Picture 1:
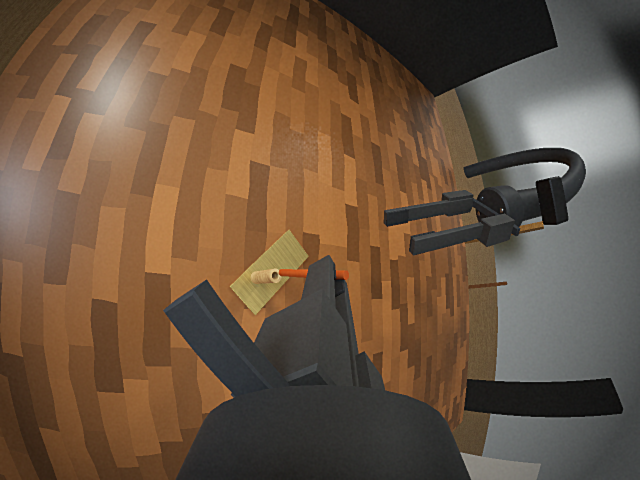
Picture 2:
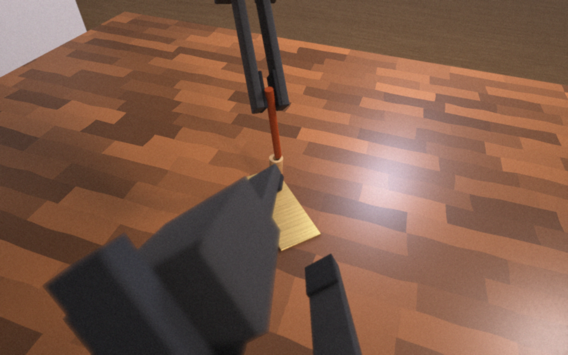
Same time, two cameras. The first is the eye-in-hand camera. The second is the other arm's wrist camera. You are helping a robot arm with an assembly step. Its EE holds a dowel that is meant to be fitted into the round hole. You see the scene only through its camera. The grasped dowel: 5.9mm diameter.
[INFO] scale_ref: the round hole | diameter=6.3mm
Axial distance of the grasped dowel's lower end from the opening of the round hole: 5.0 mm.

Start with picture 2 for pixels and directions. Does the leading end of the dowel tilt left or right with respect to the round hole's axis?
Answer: Right

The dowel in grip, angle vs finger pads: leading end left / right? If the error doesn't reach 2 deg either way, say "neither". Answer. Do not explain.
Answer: Right

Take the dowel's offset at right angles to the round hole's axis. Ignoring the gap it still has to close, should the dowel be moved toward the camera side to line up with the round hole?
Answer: No

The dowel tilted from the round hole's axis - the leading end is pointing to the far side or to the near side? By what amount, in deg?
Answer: Far side, 5 deg

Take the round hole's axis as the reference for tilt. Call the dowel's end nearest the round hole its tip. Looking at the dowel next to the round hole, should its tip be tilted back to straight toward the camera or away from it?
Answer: Its tip should be tilted back toward the camera.
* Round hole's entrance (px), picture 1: [275, 275]
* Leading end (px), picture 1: [281, 272]
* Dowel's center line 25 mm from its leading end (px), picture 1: [302, 273]
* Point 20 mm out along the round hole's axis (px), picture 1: [288, 274]
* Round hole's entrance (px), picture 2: [276, 157]
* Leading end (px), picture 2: [278, 155]
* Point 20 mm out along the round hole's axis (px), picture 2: [276, 139]
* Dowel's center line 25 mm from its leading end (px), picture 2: [274, 133]
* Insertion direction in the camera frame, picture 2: [-0.04, 0.71, 0.70]
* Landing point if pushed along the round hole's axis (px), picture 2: [277, 160]
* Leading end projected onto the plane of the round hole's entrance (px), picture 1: [278, 272]
